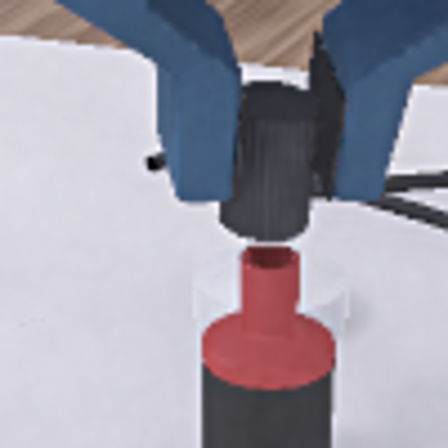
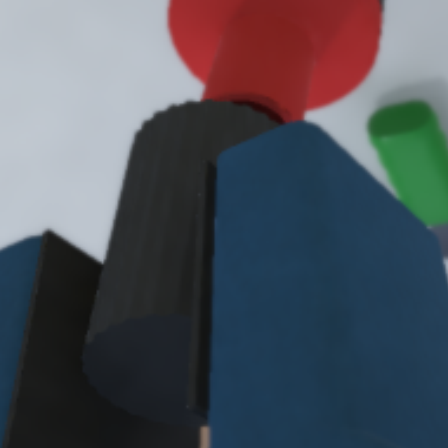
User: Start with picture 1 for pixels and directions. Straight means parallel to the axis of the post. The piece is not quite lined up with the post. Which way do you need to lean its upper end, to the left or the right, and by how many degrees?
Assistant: To the left, 4°
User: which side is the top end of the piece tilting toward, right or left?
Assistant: right
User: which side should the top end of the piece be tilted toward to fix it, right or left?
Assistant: left
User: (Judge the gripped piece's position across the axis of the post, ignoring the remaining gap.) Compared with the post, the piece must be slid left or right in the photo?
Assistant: Right
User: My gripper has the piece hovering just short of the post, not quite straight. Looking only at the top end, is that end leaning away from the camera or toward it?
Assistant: Toward the camera.
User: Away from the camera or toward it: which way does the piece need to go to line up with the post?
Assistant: toward
